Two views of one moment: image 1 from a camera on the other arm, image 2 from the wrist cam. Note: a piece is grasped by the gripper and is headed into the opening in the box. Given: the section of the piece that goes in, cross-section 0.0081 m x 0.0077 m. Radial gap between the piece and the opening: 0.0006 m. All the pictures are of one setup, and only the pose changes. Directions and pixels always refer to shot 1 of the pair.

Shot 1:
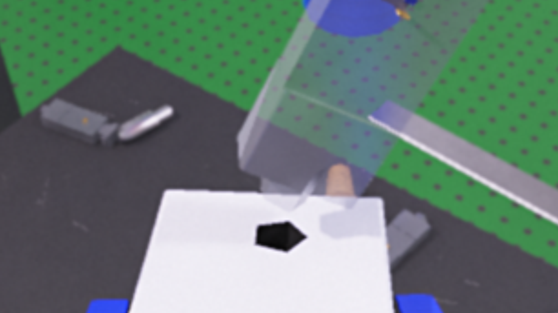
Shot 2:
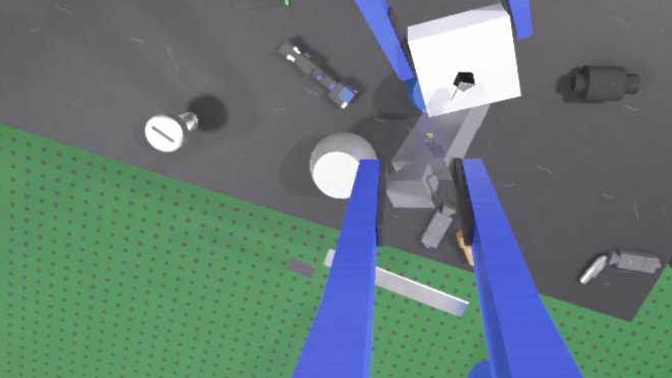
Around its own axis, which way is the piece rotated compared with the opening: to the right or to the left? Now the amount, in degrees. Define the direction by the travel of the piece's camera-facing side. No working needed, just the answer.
Right, 7°
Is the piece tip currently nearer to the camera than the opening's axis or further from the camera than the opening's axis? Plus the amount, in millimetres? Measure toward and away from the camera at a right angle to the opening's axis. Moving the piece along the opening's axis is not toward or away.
0 mm
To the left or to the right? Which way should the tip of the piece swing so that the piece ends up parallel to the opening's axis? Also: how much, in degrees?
Right, 25°
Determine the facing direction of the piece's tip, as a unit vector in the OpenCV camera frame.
[-0.42, 0.71, 0.56]

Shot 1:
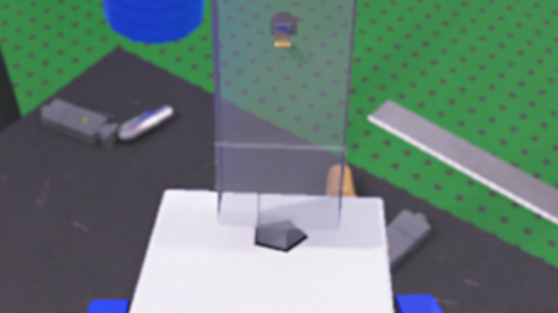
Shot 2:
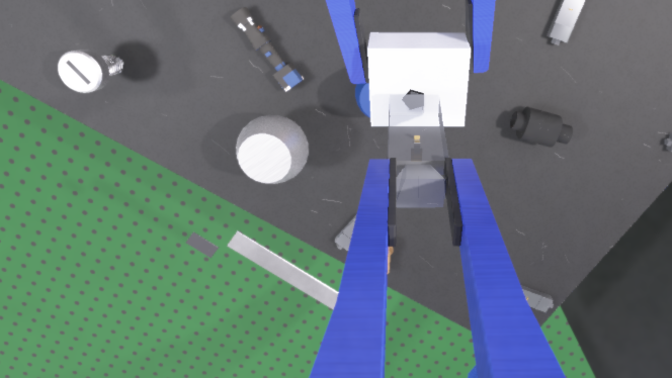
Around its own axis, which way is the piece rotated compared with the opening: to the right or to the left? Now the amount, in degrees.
0°
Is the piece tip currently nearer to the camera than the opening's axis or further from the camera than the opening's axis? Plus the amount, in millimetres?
0 mm
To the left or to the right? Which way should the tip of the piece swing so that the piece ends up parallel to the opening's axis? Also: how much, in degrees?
0°
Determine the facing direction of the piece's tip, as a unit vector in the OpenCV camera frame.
[0.01, 0.79, 0.61]

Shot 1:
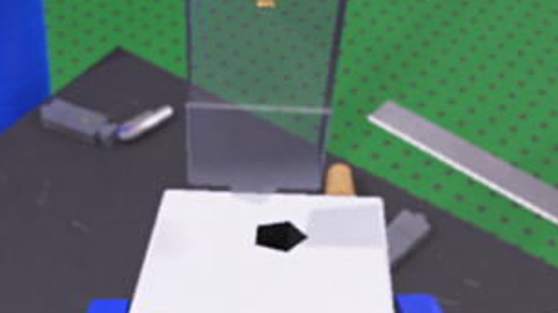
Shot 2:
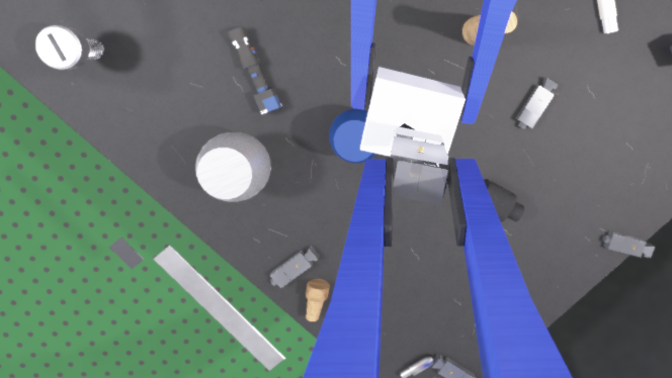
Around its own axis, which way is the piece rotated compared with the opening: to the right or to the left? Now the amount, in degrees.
Right, 3°
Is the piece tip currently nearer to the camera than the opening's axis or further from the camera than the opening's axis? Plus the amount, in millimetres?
Nearer, 3 mm
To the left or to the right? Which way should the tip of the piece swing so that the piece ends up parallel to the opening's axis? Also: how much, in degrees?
Right, 3°
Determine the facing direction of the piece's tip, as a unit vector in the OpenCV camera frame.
[-0.03, 0.65, 0.76]

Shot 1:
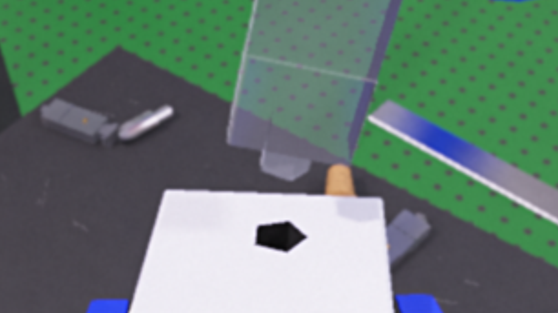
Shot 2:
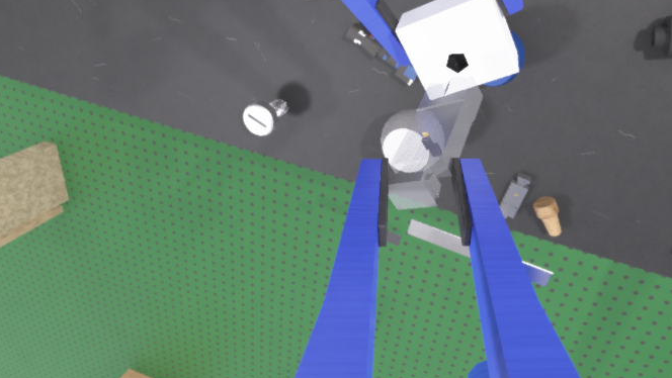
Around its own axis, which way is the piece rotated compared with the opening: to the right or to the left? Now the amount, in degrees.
Right, 2°
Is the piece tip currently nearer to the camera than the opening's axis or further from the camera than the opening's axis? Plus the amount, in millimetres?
Further, 4 mm
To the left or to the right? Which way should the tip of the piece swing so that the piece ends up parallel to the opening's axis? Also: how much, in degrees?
Right, 11°
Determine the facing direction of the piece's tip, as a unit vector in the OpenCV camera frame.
[-0.19, 0.77, 0.61]

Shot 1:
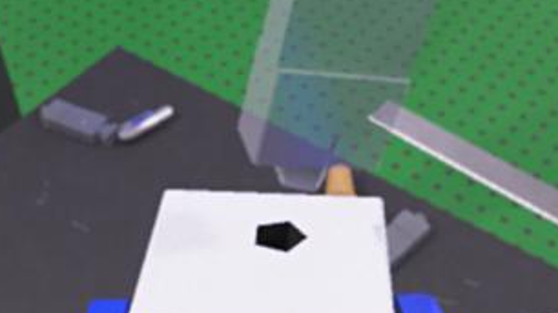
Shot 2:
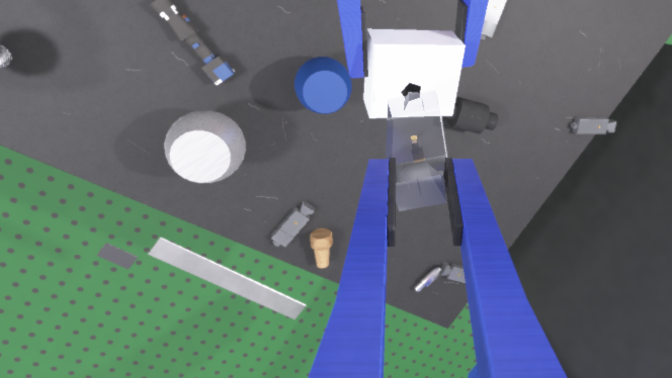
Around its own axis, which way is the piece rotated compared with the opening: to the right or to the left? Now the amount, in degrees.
Right, 18°
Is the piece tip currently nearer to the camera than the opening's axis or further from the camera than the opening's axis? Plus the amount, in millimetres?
Nearer, 4 mm
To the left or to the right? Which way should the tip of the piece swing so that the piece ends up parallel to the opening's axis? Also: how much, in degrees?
Right, 12°
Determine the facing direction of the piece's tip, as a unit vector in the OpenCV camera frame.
[-0.20, 0.76, 0.62]

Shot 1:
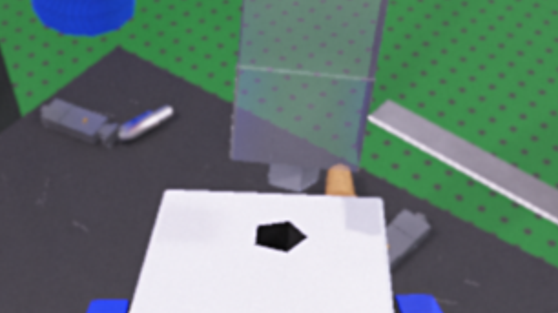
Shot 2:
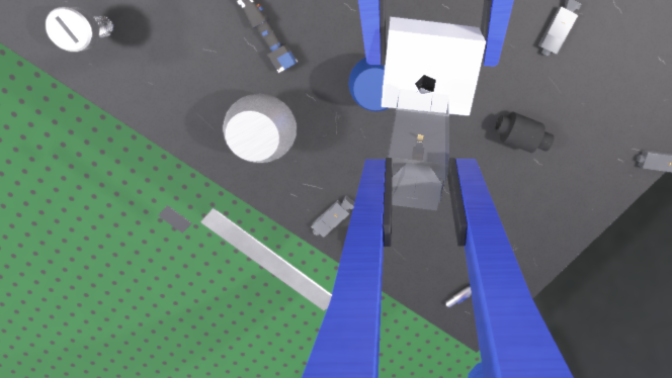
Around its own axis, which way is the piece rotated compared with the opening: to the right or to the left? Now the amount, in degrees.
Right, 1°
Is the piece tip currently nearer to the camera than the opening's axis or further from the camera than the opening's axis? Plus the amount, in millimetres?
0 mm
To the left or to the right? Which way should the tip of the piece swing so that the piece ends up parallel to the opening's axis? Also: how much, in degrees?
Right, 5°
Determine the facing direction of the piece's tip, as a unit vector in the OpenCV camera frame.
[-0.07, 0.81, 0.58]
